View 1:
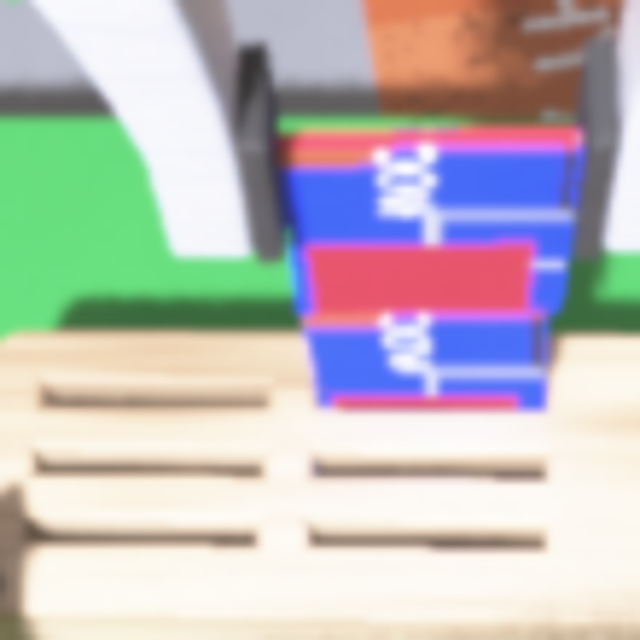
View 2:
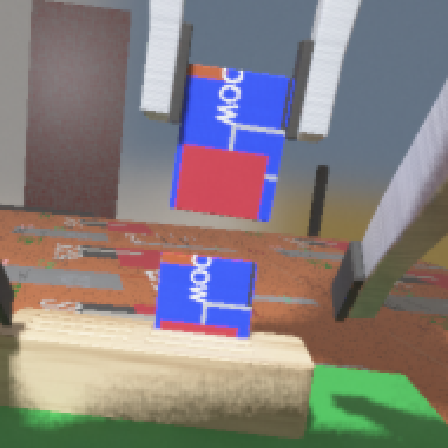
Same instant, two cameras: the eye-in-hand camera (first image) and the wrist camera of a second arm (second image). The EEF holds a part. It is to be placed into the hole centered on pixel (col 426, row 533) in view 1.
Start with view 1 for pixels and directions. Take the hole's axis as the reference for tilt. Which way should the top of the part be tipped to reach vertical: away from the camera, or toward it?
away
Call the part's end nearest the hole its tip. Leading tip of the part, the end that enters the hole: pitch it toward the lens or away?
Toward the lens
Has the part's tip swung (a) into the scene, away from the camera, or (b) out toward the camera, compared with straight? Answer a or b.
a
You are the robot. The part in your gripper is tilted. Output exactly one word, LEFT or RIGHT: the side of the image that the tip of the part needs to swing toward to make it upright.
RIGHT
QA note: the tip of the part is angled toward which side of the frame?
Left
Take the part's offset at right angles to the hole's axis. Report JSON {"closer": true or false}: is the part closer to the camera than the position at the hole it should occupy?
{"closer": false}
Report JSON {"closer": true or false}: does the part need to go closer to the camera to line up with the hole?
{"closer": true}
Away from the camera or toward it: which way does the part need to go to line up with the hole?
toward
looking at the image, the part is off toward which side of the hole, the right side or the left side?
the right side
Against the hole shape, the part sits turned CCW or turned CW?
CCW
